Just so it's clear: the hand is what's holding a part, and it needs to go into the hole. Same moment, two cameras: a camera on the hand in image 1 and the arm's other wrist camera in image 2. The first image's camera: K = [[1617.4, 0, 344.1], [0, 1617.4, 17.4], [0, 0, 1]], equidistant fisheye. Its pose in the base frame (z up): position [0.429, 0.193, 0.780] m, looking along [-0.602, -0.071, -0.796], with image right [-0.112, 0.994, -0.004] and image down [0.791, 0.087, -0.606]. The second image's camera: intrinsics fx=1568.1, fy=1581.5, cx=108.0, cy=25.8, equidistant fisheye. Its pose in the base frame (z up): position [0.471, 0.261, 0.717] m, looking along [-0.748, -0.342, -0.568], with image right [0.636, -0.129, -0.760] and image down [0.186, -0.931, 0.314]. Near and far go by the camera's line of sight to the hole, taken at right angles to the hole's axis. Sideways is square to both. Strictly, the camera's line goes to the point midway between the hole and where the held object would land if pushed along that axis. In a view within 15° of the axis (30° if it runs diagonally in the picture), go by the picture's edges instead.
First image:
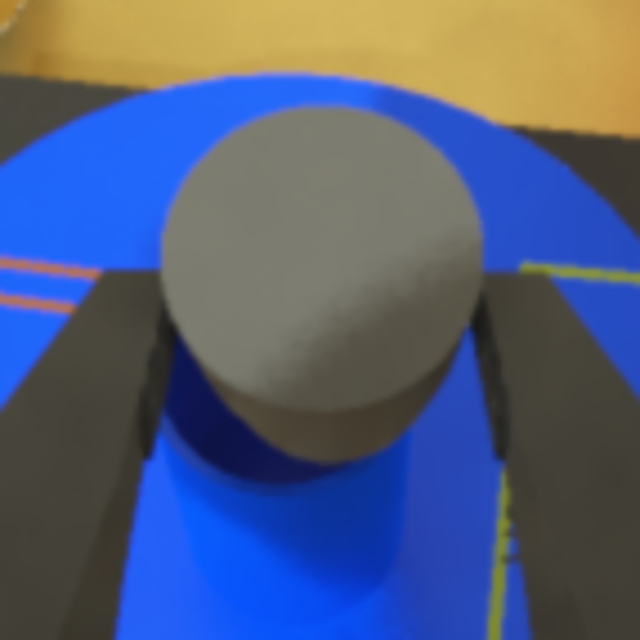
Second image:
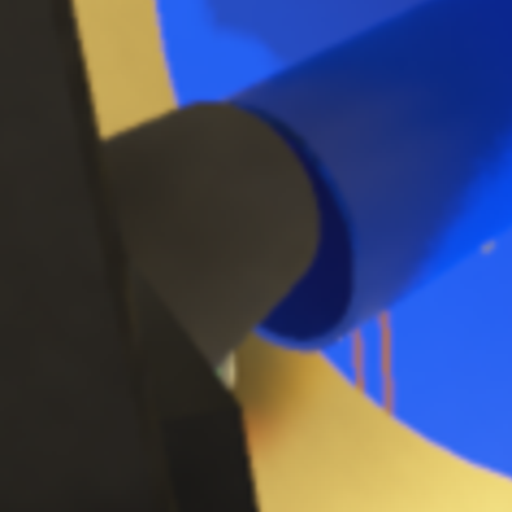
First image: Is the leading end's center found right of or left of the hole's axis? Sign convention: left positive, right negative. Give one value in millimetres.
-6
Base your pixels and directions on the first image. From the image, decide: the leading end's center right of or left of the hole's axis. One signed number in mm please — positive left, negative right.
-6
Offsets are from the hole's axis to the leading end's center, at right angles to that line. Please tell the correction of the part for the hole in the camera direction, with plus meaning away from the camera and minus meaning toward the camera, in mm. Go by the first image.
+1 mm
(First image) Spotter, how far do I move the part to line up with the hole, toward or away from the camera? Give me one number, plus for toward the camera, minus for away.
-1 mm
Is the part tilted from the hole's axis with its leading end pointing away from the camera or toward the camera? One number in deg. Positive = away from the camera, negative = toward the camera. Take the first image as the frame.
+10.3
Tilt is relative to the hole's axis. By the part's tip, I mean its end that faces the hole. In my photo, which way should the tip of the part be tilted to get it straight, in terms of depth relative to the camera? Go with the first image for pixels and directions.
Toward the camera
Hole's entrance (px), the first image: [280, 371]
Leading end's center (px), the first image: [331, 360]
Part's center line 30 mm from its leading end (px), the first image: [324, 281]
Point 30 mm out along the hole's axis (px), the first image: [269, 245]
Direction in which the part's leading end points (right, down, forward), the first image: [0.02, 0.45, 0.89]
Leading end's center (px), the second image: [231, 198]
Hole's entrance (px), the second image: [263, 229]
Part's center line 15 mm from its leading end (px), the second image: [148, 256]
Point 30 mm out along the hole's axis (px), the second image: [62, 339]
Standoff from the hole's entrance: 5 mm
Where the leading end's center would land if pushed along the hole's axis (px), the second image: [259, 183]
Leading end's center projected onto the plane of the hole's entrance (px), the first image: [332, 377]
